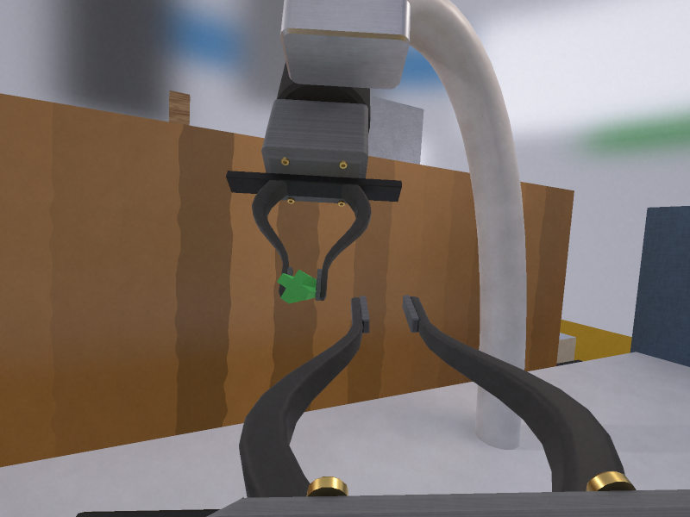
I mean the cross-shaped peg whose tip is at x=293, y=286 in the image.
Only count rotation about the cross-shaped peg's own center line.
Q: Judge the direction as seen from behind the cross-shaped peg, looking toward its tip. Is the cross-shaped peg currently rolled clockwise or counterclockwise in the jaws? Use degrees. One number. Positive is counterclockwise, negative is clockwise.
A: 29

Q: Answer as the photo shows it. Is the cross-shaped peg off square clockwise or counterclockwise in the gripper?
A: Clockwise

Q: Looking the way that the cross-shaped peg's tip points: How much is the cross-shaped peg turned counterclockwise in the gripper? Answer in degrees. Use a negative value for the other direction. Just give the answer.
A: 29
